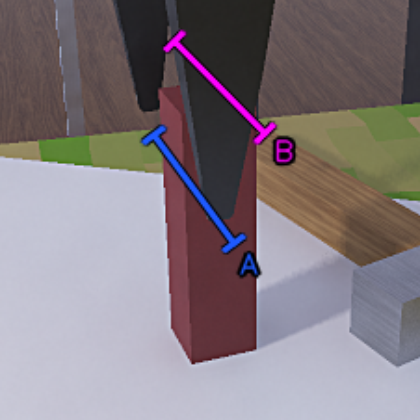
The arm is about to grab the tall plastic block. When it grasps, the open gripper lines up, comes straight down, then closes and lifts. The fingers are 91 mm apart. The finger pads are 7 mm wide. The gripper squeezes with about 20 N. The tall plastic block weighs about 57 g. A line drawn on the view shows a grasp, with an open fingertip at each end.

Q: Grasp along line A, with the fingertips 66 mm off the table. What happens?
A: It's held firmly, and lifts cleanly.
